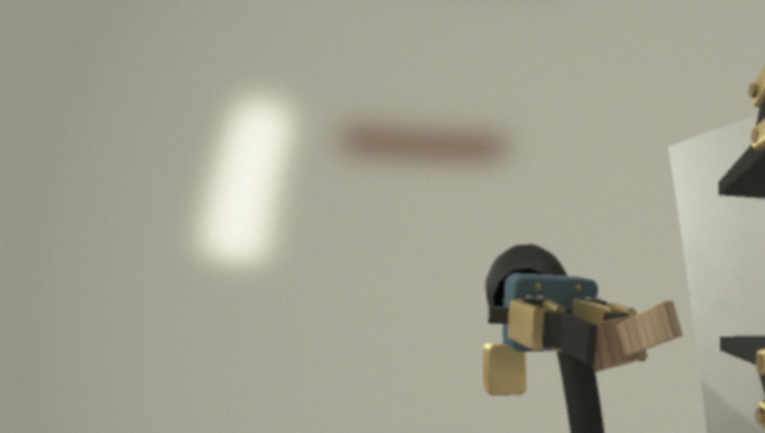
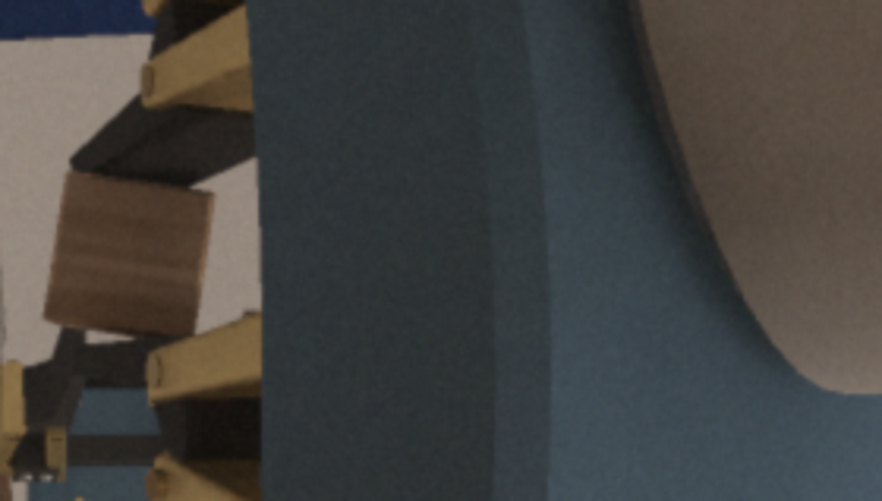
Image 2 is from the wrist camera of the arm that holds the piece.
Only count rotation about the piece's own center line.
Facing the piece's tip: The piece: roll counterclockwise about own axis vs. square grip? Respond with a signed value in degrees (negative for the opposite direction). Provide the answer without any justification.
10
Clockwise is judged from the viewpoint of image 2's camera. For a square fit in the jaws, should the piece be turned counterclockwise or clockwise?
counterclockwise
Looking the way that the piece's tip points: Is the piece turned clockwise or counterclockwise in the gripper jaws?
clockwise
